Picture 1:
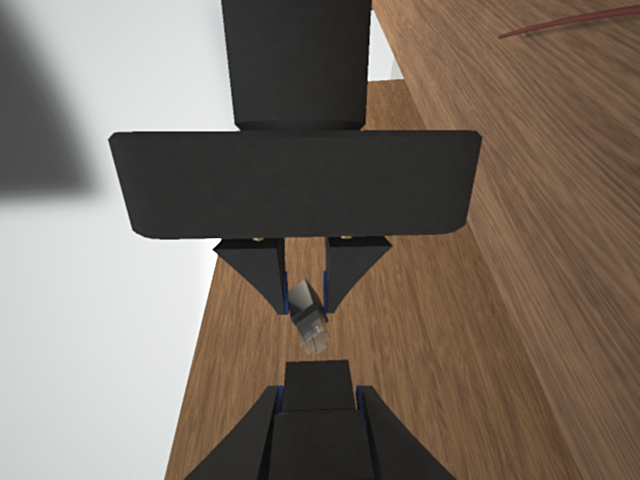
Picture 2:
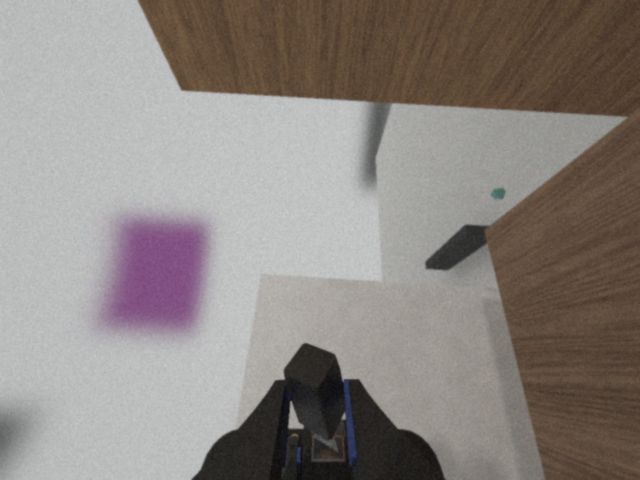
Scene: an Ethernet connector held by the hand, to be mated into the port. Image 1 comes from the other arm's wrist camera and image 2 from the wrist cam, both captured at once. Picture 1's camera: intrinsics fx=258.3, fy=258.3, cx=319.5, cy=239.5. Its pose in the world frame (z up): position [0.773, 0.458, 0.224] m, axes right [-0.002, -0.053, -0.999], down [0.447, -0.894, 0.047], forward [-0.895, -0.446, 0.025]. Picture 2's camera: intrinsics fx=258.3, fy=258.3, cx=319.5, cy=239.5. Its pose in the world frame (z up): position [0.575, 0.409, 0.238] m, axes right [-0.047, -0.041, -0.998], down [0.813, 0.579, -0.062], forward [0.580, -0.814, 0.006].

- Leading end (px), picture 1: (316, 342)
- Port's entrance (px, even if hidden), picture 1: (317, 379)
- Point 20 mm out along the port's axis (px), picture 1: (315, 335)
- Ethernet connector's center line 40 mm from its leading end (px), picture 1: (302, 294)
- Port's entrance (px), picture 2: (328, 447)
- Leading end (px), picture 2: (329, 435)
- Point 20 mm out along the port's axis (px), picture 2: (329, 431)
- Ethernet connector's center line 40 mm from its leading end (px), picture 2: (311, 367)
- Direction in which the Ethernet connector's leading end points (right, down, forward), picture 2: [0.16, 0.88, 0.45]
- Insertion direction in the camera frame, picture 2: [0.00, 0.80, 0.60]
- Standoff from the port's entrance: 16.4 mm
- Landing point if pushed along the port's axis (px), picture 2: (328, 448)
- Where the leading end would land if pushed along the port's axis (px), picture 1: (317, 379)

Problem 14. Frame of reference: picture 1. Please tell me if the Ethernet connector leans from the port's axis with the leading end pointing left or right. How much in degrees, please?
Right, 9 deg

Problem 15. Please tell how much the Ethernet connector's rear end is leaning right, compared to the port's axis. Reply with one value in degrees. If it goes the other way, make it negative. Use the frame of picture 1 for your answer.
-9

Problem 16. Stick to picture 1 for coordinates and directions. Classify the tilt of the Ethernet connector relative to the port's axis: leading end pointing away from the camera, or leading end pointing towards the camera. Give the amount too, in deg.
Towards, 10 deg

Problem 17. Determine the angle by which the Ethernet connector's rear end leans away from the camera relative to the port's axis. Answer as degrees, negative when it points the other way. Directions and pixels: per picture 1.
+10

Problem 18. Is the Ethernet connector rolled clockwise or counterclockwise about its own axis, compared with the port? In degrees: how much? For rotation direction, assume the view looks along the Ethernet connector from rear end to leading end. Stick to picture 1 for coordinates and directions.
Clockwise, 31 deg
